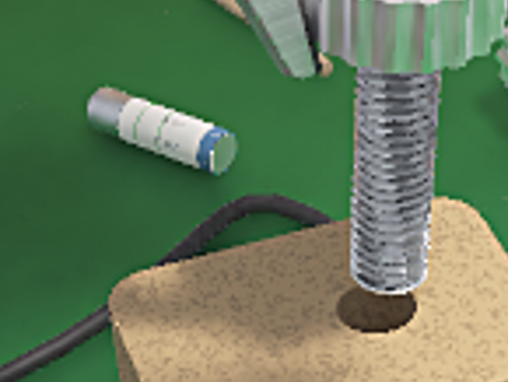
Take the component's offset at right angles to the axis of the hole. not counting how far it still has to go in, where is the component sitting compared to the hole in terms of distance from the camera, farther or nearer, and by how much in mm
farther, 3 mm
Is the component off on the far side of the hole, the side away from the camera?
Yes
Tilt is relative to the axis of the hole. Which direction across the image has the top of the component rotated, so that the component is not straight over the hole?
Right
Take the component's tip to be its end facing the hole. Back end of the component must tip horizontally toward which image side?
Left
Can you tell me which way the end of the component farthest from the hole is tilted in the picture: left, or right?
Right
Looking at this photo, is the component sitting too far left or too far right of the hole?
It's sitting too far right.
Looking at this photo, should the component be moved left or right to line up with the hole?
It should be moved left.
